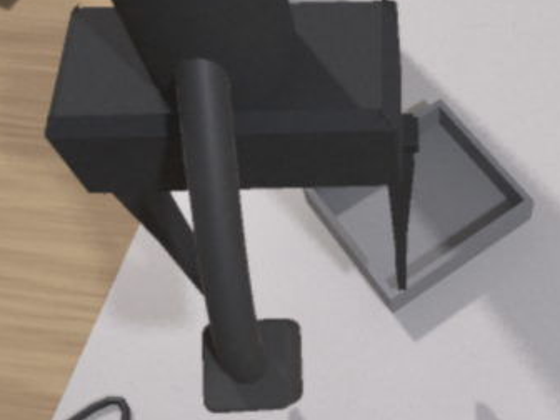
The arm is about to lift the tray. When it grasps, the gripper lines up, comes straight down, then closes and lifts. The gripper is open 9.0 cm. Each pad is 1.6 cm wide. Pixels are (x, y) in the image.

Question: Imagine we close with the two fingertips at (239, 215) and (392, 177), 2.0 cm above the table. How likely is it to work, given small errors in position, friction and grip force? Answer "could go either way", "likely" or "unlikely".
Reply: could go either way
